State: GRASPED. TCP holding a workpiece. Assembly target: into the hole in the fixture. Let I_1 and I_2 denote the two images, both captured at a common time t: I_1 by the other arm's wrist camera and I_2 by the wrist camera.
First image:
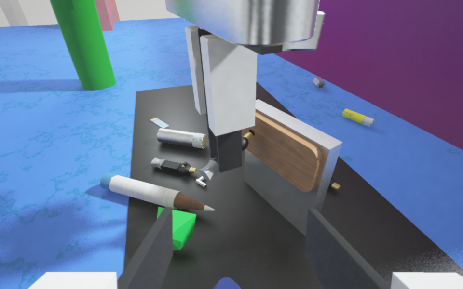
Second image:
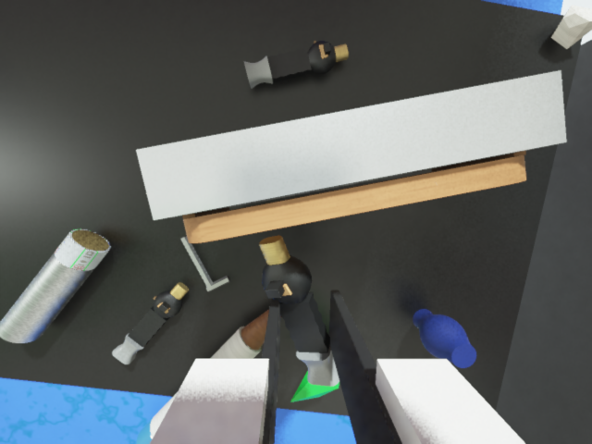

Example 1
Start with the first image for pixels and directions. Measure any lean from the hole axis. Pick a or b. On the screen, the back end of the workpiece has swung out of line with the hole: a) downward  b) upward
a

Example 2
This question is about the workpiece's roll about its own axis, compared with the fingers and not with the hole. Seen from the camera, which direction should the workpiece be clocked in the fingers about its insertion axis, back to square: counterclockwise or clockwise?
clockwise

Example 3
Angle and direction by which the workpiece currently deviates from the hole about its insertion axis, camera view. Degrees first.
24° counterclockwise

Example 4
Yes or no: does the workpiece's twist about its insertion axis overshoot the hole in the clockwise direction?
No

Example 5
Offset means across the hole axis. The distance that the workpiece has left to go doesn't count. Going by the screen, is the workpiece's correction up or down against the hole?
The correction is up on the screen.

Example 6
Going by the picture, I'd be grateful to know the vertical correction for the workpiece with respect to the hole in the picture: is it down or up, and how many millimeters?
Up, 1.4 mm

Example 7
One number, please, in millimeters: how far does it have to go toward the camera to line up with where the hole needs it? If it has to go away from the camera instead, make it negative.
-3.7 mm

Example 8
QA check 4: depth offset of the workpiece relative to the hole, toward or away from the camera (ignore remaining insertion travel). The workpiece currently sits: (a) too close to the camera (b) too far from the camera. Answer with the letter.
a
